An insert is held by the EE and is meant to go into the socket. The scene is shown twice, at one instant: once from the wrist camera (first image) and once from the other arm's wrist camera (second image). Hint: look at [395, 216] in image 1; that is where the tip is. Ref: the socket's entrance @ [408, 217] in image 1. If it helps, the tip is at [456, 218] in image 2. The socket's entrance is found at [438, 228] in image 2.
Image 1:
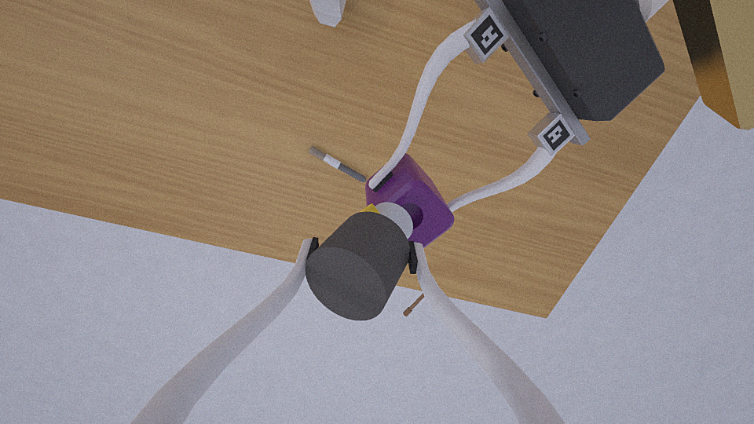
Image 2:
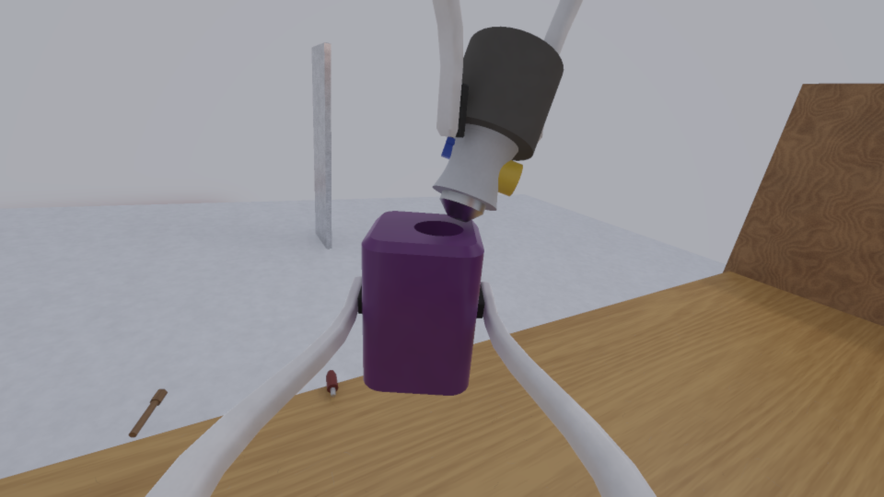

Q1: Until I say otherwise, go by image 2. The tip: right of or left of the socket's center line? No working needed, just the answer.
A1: right
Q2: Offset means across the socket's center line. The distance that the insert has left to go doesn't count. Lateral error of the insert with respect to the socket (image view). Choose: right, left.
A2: Right
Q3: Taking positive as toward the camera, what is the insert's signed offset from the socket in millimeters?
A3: -4.0 mm
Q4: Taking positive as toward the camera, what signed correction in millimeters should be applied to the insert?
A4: +4.0 mm
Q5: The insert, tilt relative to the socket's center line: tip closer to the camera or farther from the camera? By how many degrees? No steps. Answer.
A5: closer, 21°
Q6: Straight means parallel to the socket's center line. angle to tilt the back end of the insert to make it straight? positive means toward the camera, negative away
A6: +21°
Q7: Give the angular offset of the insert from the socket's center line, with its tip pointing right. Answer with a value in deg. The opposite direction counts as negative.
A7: -16
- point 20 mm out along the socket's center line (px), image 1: [414, 238]
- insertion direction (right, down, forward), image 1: [-0.06, -0.45, 0.89]
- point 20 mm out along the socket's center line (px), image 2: [443, 162]
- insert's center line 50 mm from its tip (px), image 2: [510, 71]
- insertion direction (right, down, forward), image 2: [-0.07, 0.93, 0.36]
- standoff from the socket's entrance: 0.0023 m
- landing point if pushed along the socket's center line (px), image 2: [456, 225]
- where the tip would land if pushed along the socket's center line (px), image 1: [394, 214]
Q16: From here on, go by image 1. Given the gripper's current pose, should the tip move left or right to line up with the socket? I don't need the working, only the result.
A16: right
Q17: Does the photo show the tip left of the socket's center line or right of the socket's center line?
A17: left
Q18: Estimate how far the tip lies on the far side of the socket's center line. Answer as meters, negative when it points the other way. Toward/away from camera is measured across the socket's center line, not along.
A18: -0.0033
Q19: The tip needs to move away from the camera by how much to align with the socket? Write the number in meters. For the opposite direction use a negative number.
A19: +0.0033
